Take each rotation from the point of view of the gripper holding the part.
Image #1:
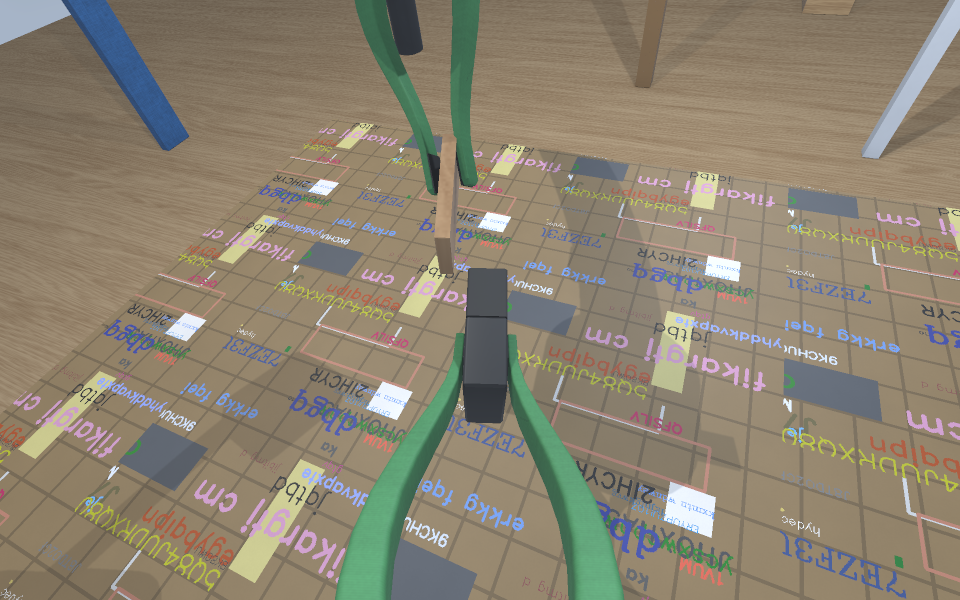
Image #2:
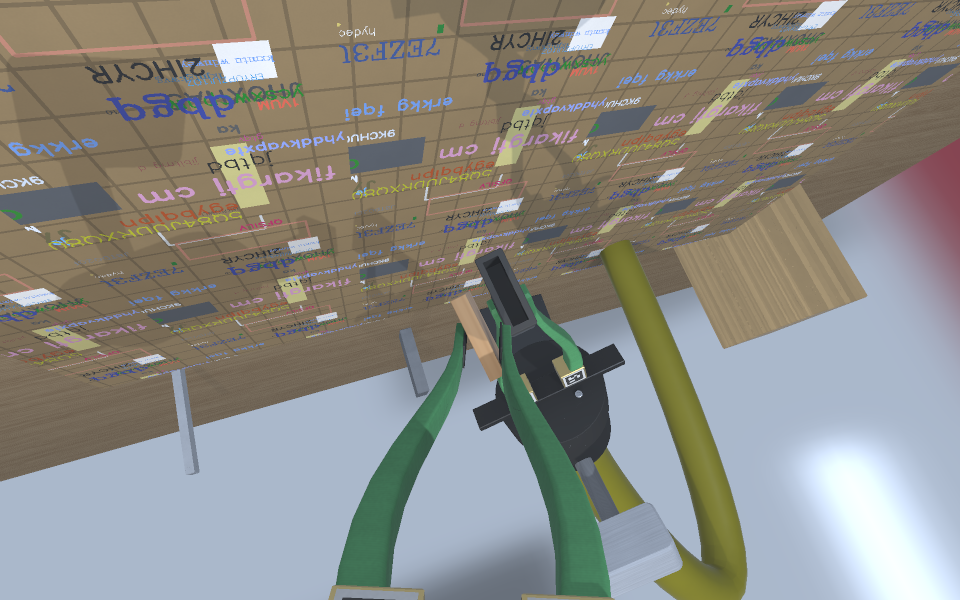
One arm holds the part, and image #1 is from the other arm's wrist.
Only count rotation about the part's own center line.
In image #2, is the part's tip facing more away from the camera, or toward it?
Away

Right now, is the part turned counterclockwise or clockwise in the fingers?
Counterclockwise
